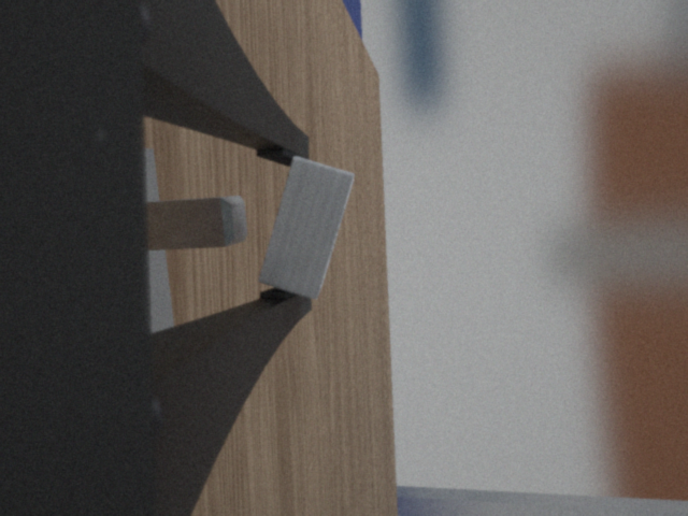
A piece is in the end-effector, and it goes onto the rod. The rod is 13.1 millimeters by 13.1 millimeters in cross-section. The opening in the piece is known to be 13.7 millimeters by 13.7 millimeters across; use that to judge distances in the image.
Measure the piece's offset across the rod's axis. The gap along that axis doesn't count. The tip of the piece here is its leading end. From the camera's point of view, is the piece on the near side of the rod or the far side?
The near side.

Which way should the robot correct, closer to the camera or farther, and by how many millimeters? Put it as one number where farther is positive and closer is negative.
+5 mm

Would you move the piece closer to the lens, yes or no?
No

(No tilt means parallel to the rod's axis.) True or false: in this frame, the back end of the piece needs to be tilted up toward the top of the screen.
True

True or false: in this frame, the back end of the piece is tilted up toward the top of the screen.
False

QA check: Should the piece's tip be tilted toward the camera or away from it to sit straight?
The tip should be tilted 12° away from the camera.
